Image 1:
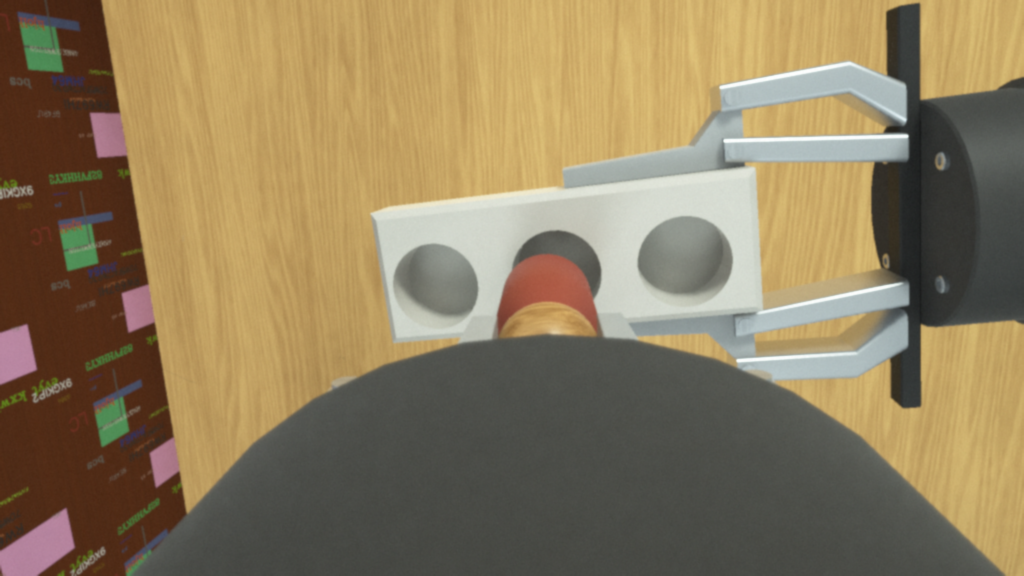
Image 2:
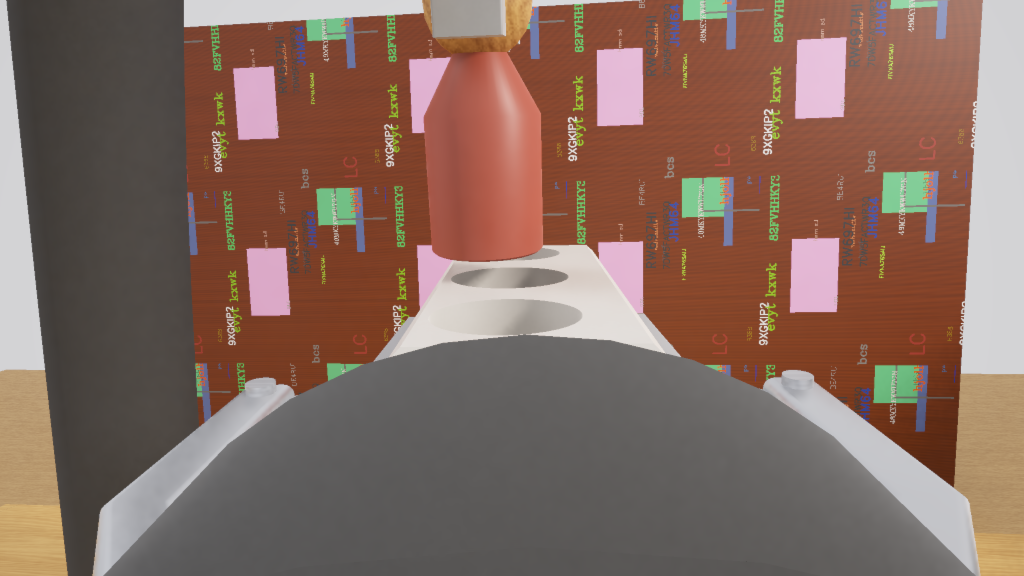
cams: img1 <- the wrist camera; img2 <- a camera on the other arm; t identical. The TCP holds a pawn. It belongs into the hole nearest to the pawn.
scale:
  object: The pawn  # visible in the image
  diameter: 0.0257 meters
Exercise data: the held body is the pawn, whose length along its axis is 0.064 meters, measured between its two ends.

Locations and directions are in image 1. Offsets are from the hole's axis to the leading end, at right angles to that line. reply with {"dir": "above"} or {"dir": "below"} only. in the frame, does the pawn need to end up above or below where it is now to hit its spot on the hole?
{"dir": "above"}

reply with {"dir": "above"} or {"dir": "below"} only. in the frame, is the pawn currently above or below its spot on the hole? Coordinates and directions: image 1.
{"dir": "below"}

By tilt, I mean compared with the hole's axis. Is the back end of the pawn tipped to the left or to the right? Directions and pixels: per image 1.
right

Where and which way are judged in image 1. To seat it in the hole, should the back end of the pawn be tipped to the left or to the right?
left

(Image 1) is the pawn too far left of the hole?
yes

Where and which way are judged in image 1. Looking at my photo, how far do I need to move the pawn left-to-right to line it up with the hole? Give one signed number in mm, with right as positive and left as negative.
+2.3 mm
